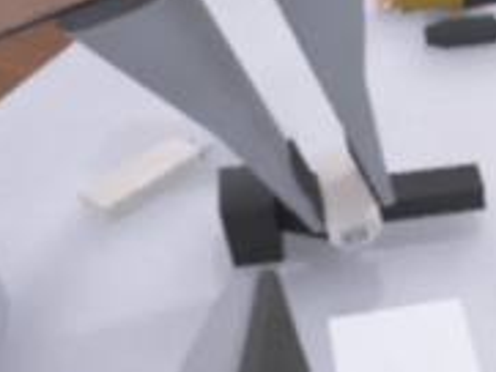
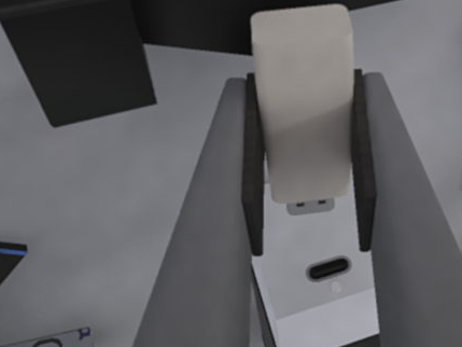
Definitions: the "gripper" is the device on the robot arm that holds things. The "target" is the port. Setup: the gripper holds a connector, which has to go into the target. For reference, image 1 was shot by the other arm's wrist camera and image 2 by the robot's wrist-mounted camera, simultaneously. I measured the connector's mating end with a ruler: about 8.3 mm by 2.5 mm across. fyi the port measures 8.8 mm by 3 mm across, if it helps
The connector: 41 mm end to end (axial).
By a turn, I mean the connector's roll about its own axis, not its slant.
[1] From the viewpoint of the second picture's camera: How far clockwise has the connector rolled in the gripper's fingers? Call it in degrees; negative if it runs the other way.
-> -5
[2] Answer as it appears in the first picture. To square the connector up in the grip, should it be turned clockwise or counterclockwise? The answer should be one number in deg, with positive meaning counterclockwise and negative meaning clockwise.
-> 5
